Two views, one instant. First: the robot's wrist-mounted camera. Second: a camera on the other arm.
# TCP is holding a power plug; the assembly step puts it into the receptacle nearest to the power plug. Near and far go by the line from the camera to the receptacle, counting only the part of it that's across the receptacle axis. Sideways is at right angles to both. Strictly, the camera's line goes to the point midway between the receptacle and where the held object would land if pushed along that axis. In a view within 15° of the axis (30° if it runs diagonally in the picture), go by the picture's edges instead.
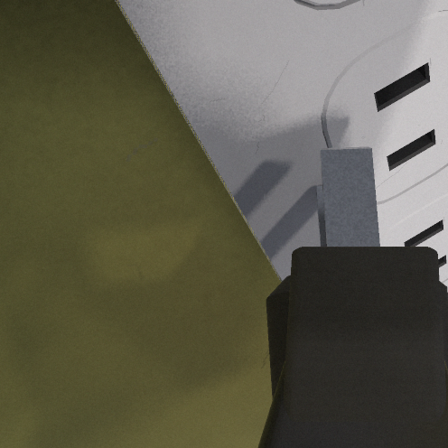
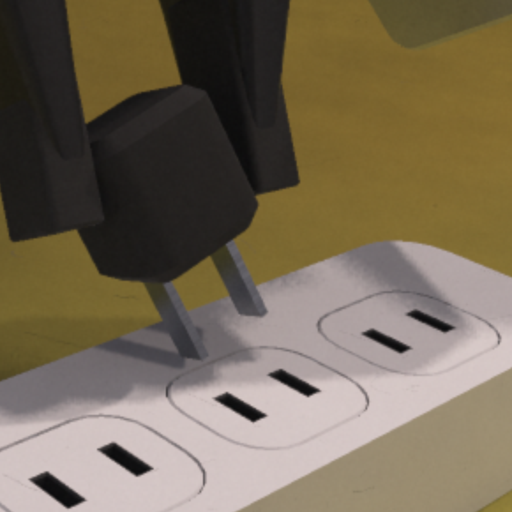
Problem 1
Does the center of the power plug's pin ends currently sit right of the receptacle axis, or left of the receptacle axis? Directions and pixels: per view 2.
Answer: left
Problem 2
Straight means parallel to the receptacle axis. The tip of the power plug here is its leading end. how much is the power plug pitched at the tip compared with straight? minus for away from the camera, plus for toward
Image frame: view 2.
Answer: +2°
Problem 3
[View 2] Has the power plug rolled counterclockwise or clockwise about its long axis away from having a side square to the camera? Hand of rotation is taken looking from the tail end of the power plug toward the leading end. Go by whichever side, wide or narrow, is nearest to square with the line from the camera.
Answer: counterclockwise
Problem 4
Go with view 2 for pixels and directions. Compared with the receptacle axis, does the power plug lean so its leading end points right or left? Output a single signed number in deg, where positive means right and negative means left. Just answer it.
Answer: +32
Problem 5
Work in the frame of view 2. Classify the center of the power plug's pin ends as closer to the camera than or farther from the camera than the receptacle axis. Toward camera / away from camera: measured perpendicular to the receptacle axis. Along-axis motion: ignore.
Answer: farther
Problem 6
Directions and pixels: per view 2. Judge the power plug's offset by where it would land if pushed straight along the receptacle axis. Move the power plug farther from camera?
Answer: No
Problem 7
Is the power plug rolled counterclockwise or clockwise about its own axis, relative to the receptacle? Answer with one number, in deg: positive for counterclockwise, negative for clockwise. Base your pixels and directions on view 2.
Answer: -10
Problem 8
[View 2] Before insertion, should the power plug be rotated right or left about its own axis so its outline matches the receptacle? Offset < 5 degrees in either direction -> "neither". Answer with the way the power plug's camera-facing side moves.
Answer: right
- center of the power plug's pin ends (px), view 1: [341, 168]
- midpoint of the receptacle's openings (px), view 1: [407, 120]
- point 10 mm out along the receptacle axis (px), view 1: [446, 168]
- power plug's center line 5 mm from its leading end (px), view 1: [344, 204]
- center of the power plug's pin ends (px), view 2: [225, 336]
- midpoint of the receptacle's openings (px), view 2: [267, 394]
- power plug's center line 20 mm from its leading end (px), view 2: [171, 228]
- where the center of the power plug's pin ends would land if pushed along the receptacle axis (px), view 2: [222, 356]
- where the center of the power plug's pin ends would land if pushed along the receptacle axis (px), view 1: [328, 149]
